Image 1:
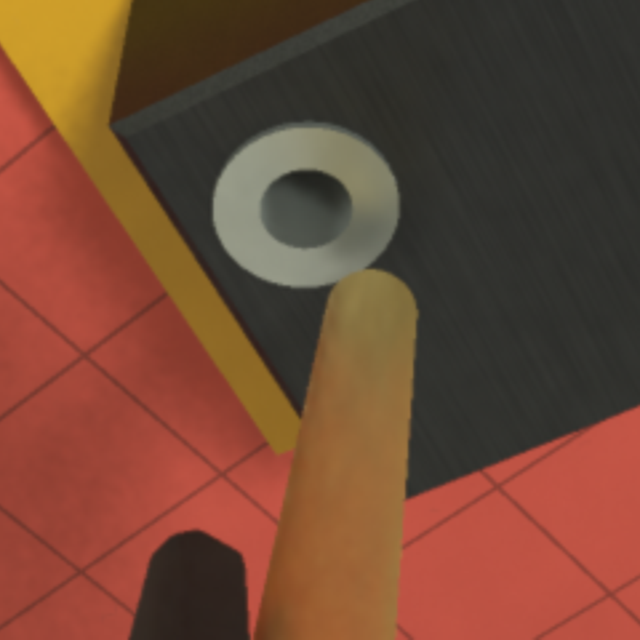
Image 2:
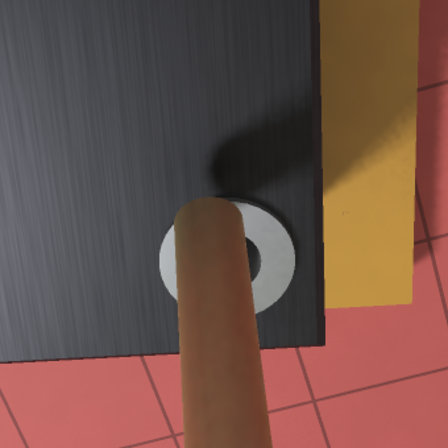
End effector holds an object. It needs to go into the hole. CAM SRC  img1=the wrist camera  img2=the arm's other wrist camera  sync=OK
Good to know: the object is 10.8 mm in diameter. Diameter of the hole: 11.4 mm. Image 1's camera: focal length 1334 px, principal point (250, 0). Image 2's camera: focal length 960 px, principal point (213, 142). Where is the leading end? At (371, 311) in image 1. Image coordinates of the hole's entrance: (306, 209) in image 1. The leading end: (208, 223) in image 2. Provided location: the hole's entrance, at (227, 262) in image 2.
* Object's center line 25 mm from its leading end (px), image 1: (356, 416)
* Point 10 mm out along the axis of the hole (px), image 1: (309, 256)
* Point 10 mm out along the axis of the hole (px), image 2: (228, 294)
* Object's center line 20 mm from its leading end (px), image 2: (217, 321)
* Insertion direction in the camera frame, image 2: [-0.01, -0.40, 0.92]
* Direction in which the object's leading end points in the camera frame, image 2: [-0.06, -0.61, 0.79]
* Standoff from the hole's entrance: 8 mm
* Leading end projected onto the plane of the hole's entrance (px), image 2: (208, 199)
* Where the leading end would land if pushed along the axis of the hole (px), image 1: (366, 273)
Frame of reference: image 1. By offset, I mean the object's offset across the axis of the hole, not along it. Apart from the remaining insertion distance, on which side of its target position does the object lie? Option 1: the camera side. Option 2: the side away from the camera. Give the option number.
2
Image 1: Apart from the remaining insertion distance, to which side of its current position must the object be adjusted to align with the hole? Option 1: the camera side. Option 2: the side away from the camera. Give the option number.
1
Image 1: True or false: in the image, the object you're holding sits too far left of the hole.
False
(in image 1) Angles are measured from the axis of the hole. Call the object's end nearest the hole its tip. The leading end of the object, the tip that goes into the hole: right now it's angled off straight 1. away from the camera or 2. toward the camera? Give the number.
1
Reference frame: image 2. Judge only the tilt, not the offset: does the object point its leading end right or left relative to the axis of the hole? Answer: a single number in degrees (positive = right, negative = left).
-3
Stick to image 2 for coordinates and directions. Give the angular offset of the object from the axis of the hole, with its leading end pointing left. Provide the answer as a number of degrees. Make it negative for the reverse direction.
3
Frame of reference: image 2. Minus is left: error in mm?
-3 mm
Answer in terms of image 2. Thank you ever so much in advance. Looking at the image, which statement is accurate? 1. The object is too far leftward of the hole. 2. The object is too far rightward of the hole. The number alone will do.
1
